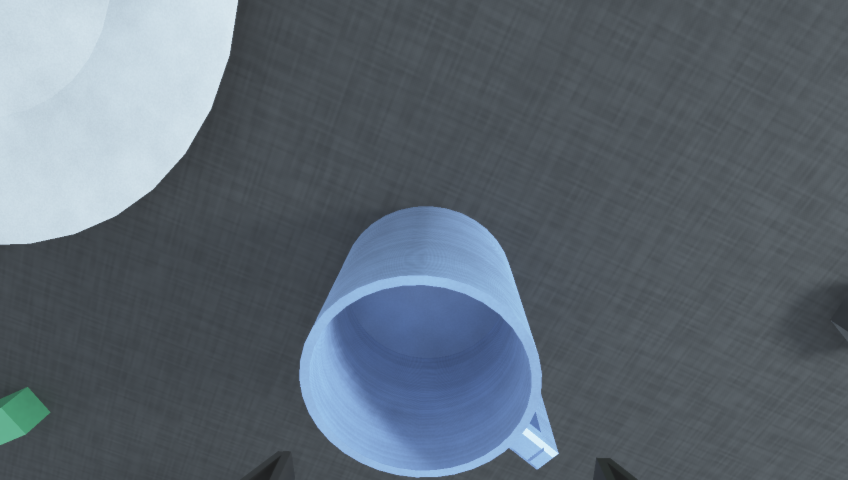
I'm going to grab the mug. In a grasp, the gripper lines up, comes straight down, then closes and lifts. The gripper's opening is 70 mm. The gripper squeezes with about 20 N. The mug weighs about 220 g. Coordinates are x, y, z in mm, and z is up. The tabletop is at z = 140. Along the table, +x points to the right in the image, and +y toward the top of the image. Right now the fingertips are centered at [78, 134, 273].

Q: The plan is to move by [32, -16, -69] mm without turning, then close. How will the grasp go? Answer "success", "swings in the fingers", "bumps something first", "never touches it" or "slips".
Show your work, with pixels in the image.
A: Open fingertips: [433, 357] and [620, 360]
Their height above the table: 65 mm
Way in: clear.
The fingers overlap it by 14 mm from their tips.
Width at the pads: 4 mm
Once gripped, the pads press on it head-on.
Weight: about 220 g
Center of mass: [433, 327], 38 mm horizontally from the middle of where it's gripped
The pads can hold that.
Answer: success

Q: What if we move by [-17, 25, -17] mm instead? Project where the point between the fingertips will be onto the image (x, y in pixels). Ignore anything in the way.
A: [373, 334]
